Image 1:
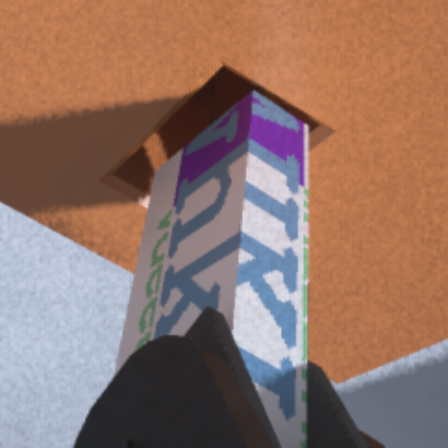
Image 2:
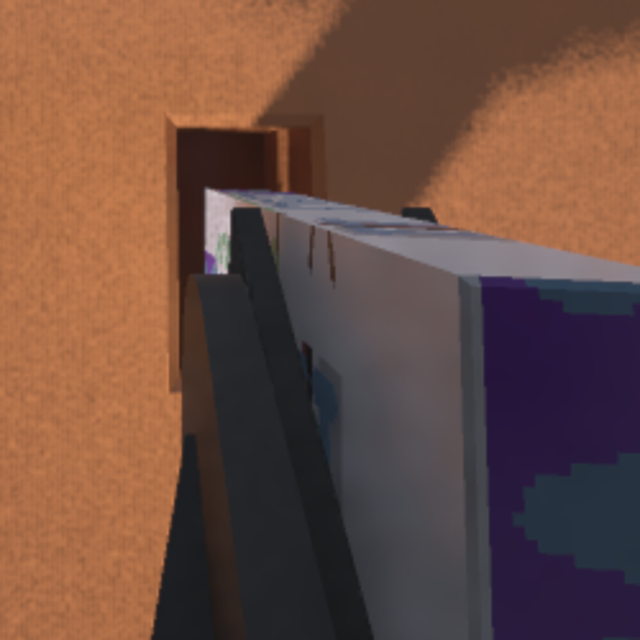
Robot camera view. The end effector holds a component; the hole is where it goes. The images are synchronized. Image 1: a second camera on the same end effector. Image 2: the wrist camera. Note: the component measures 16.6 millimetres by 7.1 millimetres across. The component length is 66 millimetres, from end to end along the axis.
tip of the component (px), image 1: (227, 148)
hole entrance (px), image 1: (206, 158)
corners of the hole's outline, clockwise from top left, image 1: (110, 180), (222, 72), (320, 131), (194, 227)
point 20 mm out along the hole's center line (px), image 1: (185, 309)
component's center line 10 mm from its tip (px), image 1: (219, 218)
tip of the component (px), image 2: (244, 286)
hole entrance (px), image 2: (248, 249)
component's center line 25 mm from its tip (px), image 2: (299, 337)
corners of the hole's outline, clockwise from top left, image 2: (177, 125), (312, 125), (322, 379), (180, 379)
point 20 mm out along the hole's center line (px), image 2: (288, 276)
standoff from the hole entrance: 0.5 mm
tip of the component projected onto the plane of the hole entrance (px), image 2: (244, 286)
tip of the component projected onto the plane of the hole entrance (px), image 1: (227, 145)

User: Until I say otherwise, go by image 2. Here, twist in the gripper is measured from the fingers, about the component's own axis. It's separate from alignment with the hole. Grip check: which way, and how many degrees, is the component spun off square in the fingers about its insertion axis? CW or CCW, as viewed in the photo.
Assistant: CW 2.3°

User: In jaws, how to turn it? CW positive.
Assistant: -2.3°

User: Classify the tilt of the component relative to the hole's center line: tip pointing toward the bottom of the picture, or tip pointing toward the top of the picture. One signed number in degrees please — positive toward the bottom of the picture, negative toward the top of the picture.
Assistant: 0.0

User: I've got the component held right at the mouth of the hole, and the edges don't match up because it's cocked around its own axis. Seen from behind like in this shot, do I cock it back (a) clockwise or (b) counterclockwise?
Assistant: b

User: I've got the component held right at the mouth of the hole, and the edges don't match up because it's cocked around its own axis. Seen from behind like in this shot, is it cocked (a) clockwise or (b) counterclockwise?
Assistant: a

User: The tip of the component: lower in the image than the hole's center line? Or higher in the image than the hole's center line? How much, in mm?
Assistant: 3.1 mm lower

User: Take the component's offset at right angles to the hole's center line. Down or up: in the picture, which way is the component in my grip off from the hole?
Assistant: down
